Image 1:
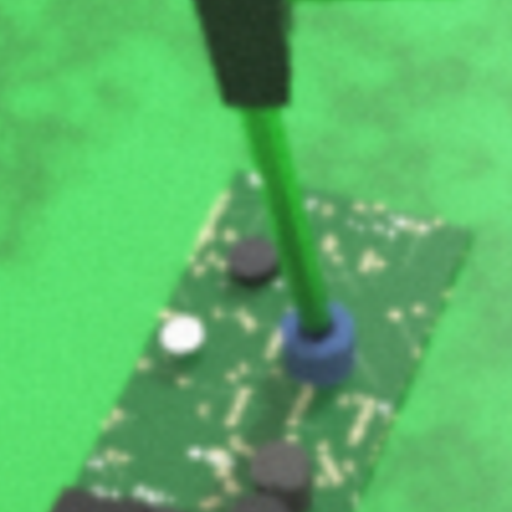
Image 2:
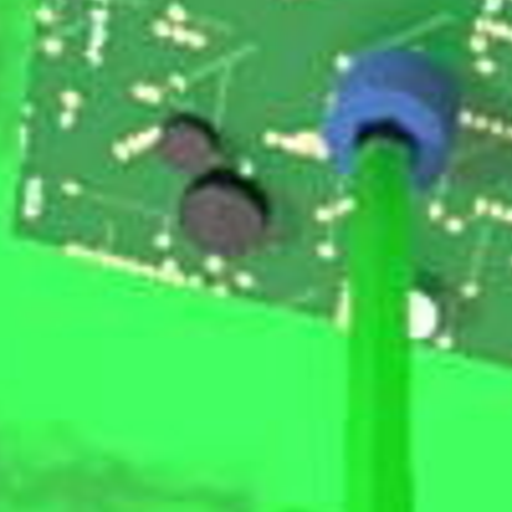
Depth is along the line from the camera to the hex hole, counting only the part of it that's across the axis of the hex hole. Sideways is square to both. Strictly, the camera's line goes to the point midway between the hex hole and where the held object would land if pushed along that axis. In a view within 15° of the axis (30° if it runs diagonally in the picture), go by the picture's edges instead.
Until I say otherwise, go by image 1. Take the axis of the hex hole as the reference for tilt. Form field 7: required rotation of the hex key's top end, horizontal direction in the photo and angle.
Right, 3.0°
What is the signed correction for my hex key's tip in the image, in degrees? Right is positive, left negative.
-3.0°
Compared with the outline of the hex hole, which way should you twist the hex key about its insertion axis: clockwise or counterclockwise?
Twist it clockwise.
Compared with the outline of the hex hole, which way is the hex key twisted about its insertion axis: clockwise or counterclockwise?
It's twisted counterclockwise.
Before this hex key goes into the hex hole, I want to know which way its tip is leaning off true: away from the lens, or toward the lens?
Away from the lens
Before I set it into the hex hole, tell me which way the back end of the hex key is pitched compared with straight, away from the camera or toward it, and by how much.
Toward the camera by 8.0°
